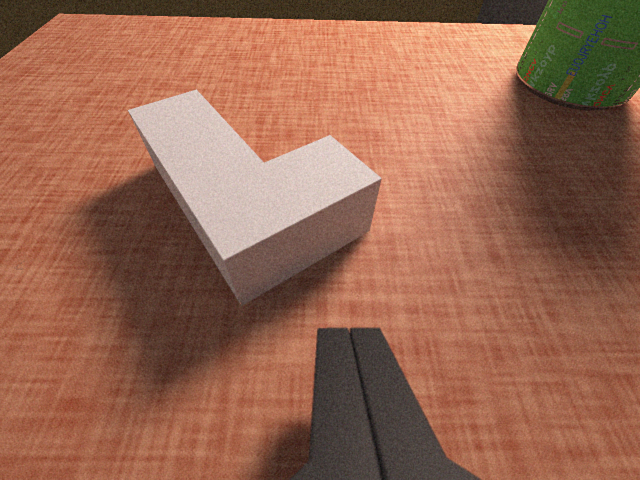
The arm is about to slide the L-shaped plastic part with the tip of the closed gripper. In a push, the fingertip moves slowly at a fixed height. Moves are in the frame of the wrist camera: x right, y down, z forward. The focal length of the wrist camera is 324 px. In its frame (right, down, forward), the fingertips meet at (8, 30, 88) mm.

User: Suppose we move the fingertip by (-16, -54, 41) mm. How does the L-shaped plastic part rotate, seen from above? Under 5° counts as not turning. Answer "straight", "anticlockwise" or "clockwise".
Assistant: anticlockwise

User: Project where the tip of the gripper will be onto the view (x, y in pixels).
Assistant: (299, 178)
